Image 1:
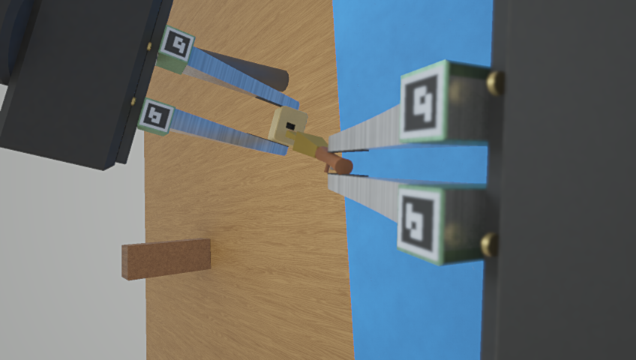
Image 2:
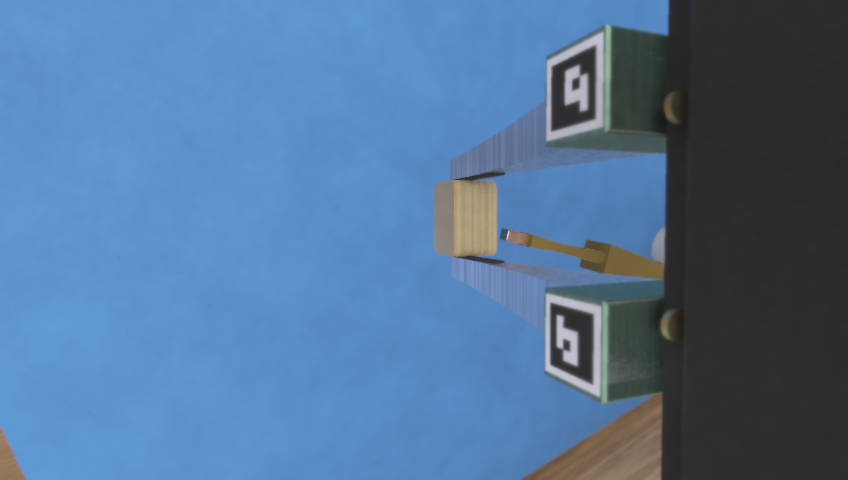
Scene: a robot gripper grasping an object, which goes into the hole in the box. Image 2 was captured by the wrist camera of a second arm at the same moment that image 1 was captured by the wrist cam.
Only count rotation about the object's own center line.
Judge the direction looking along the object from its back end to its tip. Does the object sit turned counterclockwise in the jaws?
no
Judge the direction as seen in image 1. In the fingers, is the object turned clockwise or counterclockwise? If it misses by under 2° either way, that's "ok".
clockwise
